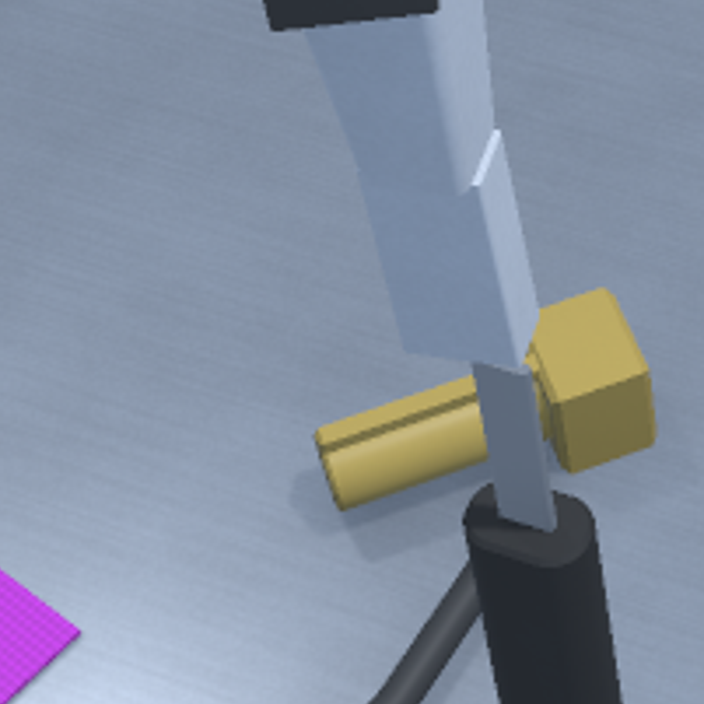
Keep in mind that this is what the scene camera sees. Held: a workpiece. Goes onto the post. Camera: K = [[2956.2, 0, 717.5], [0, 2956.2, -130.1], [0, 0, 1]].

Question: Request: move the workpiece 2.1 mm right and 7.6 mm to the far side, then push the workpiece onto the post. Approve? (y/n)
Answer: No. Turn the workpiece 8.5° clockwise, as seen from its upper end. Then make that move, and guide it straight on.
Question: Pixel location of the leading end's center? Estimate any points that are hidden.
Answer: (472, 334)
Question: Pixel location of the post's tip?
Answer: (500, 362)
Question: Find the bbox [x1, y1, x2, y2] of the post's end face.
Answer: [468, 348, 532, 376]
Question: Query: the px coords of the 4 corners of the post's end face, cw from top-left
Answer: (474, 348), (532, 365), (526, 376), (468, 359)
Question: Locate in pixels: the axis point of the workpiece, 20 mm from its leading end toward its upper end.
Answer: (436, 182)
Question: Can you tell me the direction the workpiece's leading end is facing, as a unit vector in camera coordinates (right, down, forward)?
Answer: [0.10, 0.75, 0.66]
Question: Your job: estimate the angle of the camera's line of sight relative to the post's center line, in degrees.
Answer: 38.9
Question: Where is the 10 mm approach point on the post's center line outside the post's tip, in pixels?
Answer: (488, 294)
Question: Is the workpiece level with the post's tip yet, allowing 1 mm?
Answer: no
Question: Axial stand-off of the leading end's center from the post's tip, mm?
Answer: 14.0 mm
